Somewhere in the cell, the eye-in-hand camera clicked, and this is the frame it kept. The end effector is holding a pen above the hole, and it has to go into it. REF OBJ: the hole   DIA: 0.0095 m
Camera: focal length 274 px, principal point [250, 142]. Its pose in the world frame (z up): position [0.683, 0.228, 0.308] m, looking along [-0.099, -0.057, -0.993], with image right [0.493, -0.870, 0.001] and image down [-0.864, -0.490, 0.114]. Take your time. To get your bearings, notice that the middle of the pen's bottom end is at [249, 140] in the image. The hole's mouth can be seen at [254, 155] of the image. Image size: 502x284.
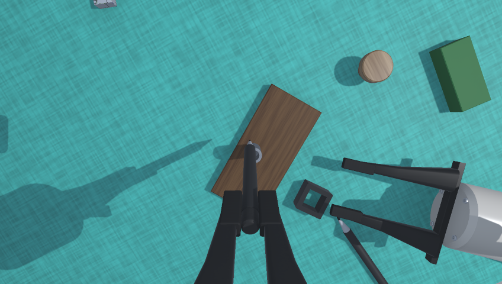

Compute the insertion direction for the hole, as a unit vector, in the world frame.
[0.00, 0.00, -1.00]

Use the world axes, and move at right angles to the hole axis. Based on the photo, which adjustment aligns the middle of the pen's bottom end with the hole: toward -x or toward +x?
-x

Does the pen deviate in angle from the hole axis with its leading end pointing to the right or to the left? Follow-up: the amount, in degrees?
0.2° left

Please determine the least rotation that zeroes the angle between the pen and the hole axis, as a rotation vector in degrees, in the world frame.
[-8, 13, 0]

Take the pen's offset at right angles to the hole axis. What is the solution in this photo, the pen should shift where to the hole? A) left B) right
B

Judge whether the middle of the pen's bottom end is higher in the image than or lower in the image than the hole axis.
higher

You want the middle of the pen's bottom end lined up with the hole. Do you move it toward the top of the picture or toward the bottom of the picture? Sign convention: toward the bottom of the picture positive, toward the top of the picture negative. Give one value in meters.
+0.0143

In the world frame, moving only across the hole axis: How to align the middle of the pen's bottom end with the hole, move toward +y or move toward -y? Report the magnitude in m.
0.0103 m -y

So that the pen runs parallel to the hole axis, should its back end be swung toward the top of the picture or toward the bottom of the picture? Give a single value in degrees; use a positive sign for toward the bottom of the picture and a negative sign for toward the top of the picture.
-15.3

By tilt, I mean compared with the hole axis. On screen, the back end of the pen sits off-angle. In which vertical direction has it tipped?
Down

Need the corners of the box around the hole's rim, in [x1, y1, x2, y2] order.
[248, 150, 259, 160]

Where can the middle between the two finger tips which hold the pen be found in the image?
[250, 196]

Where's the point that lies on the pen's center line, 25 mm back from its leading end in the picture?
[249, 151]

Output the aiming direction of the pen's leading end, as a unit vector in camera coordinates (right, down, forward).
[-0.01, -0.37, 0.93]

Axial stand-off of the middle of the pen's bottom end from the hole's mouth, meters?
Unclear from nearly end-on: probably 0.0000 to 0.0200 m. A side view would settle it.

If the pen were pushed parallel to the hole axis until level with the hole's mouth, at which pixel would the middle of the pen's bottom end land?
[249, 139]

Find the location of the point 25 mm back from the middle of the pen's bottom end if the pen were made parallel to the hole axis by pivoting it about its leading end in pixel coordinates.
[249, 143]

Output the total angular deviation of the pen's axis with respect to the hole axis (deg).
15.3
